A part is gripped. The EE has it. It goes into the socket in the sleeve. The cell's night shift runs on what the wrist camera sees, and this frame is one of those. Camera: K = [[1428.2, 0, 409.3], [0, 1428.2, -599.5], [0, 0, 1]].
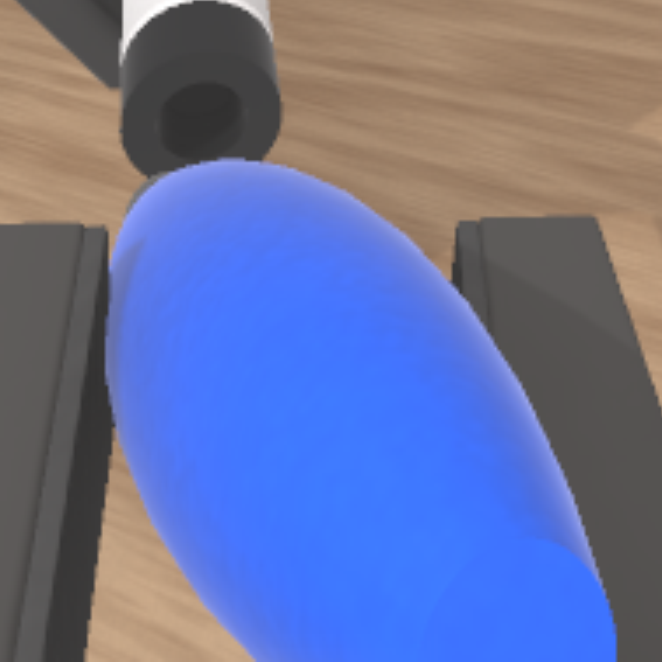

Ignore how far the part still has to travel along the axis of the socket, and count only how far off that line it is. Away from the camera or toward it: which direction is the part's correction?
Toward the camera.

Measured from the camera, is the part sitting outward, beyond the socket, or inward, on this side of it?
Outward

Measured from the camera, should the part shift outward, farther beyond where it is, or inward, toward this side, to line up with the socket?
Inward

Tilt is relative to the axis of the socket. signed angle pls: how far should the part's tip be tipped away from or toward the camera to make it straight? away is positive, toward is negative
-29°

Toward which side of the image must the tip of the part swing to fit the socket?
Right

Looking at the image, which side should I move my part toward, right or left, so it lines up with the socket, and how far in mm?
Right, 3 mm

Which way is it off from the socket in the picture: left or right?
Left

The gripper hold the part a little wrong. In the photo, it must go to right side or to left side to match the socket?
Right side
